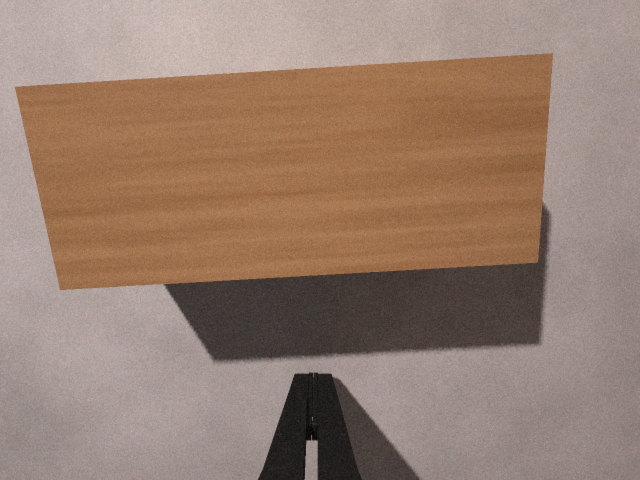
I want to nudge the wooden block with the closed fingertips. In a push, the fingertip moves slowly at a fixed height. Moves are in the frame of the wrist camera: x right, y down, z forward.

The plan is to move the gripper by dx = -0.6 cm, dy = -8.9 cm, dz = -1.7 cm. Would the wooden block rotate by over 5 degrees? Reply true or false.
false

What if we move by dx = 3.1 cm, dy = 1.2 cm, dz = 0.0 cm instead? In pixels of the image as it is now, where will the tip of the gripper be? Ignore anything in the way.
(379, 406)

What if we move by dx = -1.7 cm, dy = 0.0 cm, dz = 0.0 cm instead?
(276, 379)

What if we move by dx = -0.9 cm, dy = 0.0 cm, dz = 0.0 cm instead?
(294, 379)

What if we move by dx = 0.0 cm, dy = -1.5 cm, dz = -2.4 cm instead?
(312, 366)

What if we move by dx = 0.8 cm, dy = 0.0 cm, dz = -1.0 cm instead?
(331, 388)
